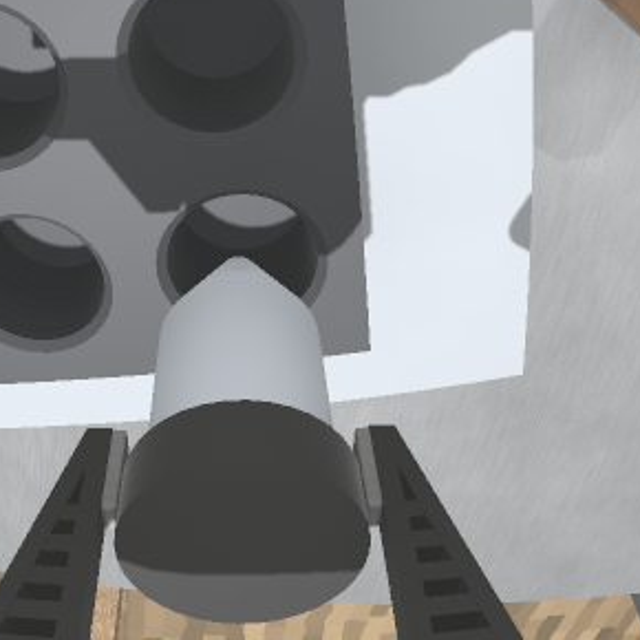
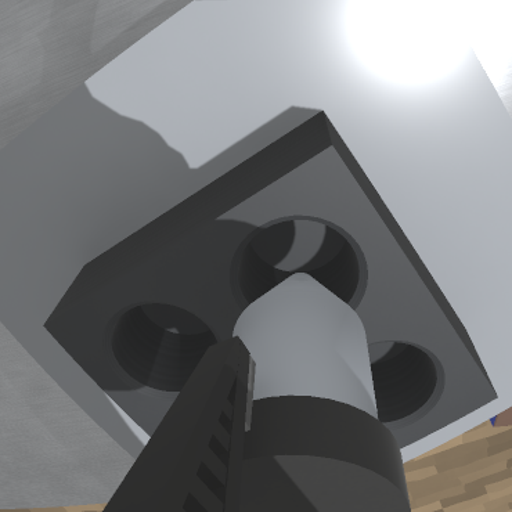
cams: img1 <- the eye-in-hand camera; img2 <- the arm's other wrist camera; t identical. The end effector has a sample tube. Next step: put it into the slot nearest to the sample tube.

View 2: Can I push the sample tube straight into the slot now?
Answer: Yes. It's lined up and straight, so guide it straight in.
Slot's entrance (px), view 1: [242, 266]
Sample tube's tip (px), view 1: [238, 271]
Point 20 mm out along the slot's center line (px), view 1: [243, 324]
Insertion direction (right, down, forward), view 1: [-0.01, -0.38, 0.92]
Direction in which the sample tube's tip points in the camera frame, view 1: [-0.01, -0.35, 0.94]
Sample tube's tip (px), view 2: [300, 284]
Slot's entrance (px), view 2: [298, 279]
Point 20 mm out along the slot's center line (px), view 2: [300, 322]
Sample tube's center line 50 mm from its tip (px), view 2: [297, 423]
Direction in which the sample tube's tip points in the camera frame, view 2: [0.03, -0.27, 0.96]
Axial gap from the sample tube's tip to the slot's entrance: 1.9 mm
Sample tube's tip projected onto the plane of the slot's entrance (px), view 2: [300, 281]
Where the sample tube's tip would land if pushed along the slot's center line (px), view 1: [238, 266]
